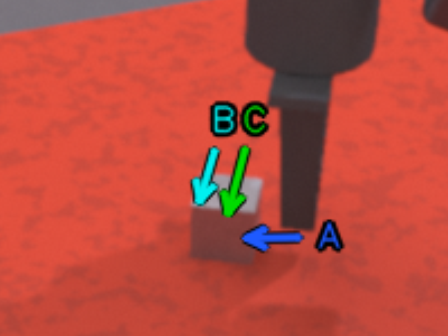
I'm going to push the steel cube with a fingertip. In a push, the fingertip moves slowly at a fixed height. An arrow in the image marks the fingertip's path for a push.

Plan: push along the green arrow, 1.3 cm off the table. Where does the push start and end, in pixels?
From (245, 149) to (228, 212)

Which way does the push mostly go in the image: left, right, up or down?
down

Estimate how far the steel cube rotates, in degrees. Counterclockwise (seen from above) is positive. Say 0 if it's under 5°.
0
